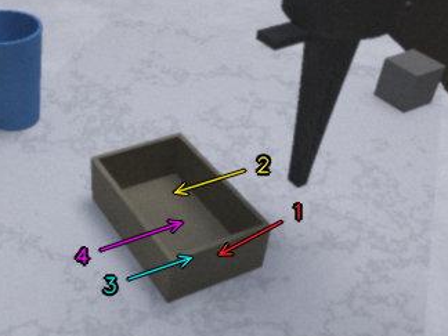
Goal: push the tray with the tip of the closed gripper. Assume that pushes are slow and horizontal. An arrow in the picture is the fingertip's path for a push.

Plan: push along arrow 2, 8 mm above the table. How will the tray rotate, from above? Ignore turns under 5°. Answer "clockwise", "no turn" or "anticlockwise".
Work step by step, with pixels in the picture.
The push goes from (244, 170) to (175, 192).
In the picture, it goes mostly left.
The center of mass is at (173, 216). Projected to the push's height, it's at (173, 223).
The push's line passes above the center of mass.
Pushing left, above the center of mass, turns it counterclockwise.
Answer: anticlockwise
